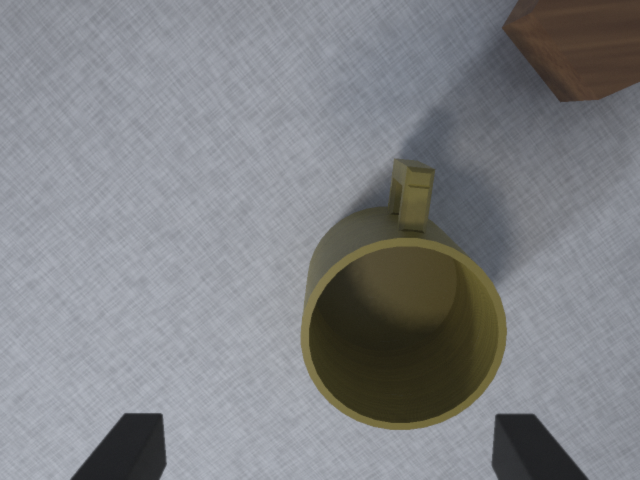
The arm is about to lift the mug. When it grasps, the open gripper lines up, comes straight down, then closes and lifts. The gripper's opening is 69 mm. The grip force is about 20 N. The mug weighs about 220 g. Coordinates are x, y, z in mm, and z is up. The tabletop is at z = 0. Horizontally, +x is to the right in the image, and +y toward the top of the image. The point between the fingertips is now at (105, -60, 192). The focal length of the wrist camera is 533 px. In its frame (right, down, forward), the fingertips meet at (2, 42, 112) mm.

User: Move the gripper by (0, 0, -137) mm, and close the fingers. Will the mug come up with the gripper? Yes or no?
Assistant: Yes

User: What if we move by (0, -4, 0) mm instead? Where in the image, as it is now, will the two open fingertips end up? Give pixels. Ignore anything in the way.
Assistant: (166, 458) and (491, 459)

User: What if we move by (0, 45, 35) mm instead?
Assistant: (60, 287) and (603, 286)

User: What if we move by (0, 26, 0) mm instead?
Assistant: (156, 324) and (502, 324)

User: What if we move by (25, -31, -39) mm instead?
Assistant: (296, 457) and (531, 457)

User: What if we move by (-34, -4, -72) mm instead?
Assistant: (129, 327) and (329, 327)
